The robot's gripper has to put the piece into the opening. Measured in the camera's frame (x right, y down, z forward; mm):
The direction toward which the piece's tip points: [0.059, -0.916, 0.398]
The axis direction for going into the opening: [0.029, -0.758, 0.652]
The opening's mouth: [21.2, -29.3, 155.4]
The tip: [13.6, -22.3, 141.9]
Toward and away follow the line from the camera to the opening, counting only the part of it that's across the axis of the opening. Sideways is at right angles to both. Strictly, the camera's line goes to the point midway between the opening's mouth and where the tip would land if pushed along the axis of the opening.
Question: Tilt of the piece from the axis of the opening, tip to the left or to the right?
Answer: right
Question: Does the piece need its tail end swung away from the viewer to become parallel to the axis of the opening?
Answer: no
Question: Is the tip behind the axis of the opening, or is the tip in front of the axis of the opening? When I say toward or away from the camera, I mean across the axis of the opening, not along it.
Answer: in front
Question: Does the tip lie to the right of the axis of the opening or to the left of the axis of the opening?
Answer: left
